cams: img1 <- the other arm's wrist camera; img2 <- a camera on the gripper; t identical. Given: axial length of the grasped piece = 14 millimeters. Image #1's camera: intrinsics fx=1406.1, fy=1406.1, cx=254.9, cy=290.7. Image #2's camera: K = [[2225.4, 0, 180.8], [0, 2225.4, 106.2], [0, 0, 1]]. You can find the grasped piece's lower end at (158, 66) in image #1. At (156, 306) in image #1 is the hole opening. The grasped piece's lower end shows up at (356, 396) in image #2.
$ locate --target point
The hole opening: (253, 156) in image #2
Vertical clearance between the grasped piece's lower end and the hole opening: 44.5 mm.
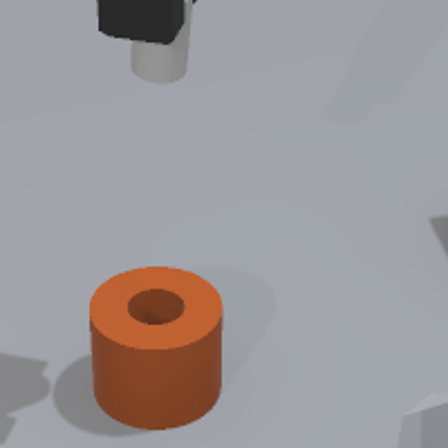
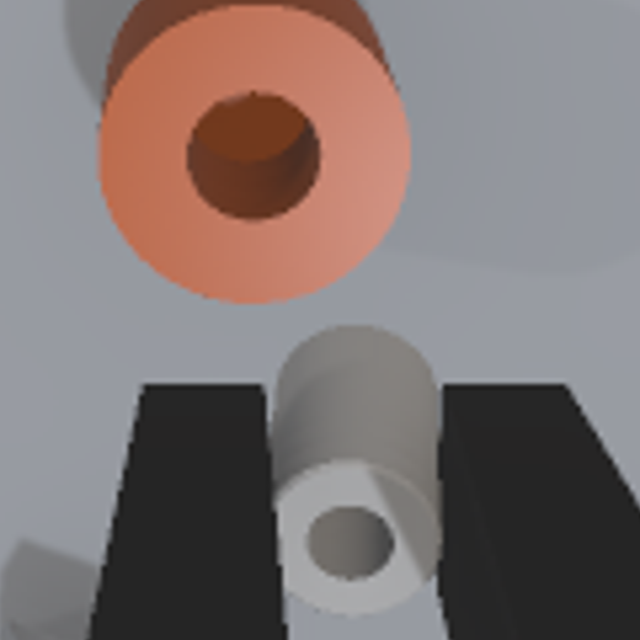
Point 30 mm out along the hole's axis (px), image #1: (153, 159)
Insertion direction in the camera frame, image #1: [-0.03, 0.79, 0.62]
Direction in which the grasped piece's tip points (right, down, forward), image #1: [-0.11, 0.71, 0.70]
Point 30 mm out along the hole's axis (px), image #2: (269, 303)
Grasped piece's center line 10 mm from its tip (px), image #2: (352, 495)
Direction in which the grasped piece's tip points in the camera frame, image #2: [0.09, -0.37, 0.92]
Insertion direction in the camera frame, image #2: [0.00, -0.27, 0.96]
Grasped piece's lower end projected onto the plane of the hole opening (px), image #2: (310, 155)
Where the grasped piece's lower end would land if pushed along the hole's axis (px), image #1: (162, 292)
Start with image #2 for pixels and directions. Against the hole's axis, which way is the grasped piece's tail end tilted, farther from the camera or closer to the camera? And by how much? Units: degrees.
Farther, 5 degrees
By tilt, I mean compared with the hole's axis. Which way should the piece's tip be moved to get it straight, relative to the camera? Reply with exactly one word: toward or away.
away
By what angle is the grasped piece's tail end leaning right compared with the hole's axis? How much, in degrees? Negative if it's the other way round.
-6
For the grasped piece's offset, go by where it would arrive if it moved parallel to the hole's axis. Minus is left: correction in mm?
-4 mm
